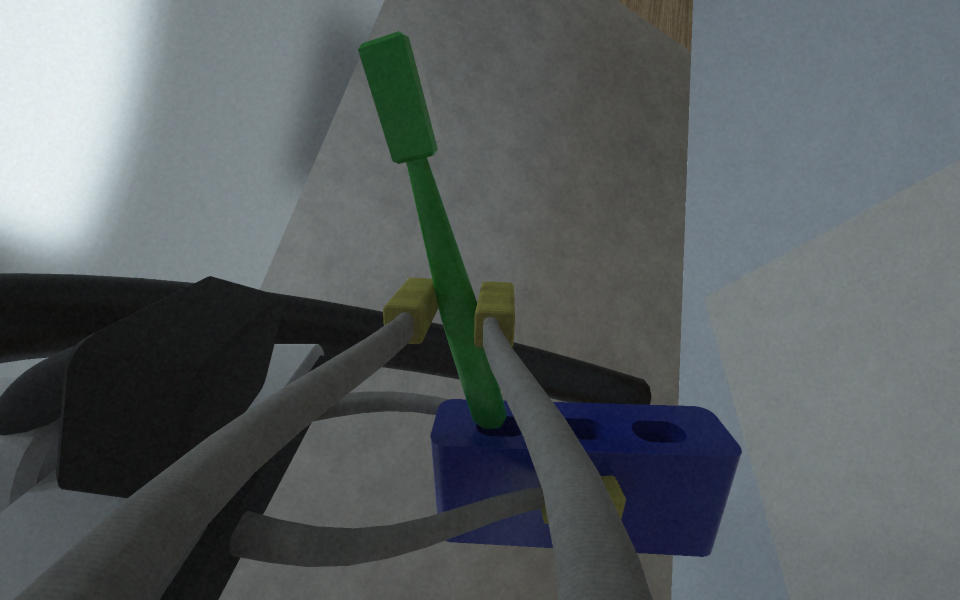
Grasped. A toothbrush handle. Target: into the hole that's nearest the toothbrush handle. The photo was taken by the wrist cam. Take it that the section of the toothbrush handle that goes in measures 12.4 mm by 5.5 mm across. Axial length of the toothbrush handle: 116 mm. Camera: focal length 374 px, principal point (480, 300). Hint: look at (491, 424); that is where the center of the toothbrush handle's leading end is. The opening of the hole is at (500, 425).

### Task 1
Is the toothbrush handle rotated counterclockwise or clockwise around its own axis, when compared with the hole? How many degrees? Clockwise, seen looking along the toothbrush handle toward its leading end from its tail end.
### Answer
clockwise, 6°
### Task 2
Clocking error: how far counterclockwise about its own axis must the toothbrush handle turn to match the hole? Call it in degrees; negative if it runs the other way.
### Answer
6
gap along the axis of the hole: 1 mm
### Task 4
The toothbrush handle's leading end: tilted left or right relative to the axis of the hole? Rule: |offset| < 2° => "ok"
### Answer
right
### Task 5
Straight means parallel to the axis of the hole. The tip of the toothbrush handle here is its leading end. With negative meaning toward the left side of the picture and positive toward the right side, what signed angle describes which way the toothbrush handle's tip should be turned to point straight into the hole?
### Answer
-12°
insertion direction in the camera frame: [0.02, 0.93, 0.36]
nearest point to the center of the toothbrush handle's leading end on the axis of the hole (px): (500, 423)
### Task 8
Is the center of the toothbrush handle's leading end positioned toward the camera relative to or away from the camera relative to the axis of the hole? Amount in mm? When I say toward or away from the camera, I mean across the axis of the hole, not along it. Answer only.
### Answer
toward, 1 mm
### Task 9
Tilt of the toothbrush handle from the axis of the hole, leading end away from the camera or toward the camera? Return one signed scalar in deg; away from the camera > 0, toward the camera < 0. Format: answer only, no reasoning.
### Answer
5
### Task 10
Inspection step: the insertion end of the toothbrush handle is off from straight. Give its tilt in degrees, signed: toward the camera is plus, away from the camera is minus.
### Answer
-5°
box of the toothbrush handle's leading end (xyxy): [481, 421, 501, 428]
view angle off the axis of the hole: 50°
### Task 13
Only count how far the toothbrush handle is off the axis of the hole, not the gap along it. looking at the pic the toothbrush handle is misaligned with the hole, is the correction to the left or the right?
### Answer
to the right
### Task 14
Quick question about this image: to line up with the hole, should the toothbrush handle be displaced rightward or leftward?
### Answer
It should be displaced rightward.
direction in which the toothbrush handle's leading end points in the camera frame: [0.22, 0.88, 0.42]
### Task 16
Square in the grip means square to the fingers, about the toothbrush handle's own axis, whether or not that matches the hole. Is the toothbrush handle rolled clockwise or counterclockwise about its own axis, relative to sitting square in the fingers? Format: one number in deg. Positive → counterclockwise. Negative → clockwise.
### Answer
-6
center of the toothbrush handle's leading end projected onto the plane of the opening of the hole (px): (491, 426)
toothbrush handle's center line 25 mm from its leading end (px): (475, 368)
